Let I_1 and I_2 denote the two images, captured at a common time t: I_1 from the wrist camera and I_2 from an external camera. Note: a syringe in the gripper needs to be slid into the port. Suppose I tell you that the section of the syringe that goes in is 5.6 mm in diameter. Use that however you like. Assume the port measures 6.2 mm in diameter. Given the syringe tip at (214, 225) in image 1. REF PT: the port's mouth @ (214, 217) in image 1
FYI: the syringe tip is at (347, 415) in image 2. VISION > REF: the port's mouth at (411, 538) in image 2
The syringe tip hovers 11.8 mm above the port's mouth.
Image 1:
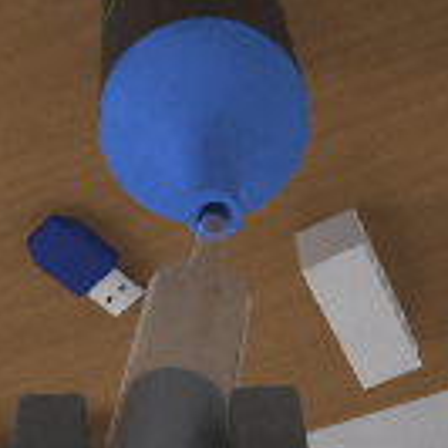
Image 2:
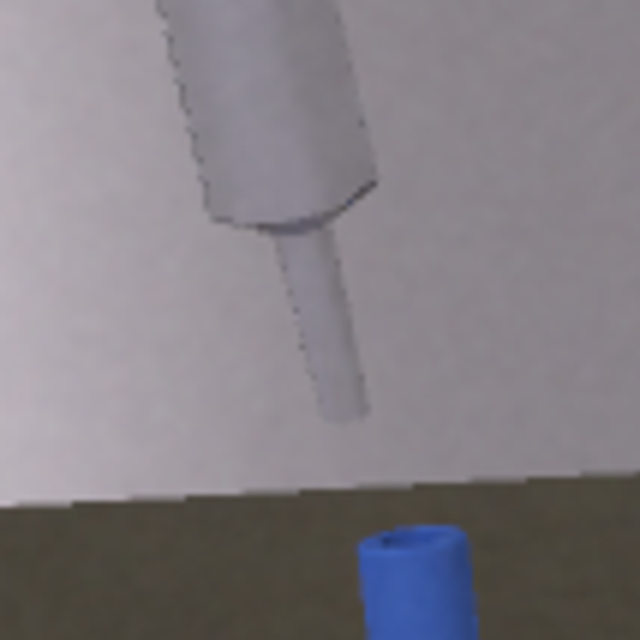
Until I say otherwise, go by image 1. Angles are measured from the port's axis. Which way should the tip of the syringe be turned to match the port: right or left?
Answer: Left
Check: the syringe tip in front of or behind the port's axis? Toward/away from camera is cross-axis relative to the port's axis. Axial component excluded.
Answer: in front
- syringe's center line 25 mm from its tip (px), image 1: (196, 312)
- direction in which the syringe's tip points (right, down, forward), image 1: [0.13, -0.66, 0.74]
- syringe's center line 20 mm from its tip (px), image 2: (299, 216)
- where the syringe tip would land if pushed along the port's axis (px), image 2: (361, 537)
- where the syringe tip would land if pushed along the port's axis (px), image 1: (210, 190)
